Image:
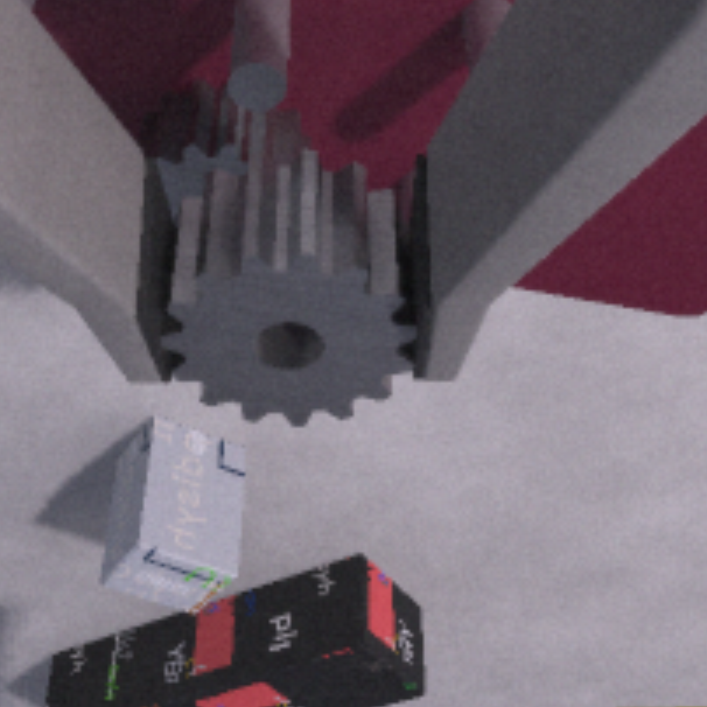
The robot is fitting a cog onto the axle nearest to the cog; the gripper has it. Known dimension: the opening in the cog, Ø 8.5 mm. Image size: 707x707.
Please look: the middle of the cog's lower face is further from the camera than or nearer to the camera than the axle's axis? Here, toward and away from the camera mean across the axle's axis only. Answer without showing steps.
further
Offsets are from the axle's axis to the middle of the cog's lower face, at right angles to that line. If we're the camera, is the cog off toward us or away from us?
away from us
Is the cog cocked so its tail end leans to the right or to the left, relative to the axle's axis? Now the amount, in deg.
0 degrees
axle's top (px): (257, 87)
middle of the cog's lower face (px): (292, 242)
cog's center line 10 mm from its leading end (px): (290, 298)
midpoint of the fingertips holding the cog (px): (292, 306)
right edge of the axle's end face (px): (286, 89)
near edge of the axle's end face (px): (258, 63)
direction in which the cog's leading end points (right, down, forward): [0.01, -0.74, 0.67]
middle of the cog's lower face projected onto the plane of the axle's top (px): (296, 122)
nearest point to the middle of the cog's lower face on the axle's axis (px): (248, 207)
